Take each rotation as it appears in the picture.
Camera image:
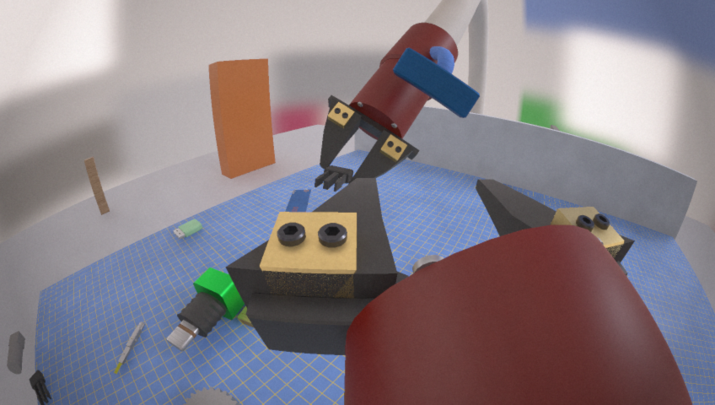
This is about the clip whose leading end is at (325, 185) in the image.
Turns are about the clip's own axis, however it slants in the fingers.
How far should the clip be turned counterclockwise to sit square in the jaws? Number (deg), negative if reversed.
-22
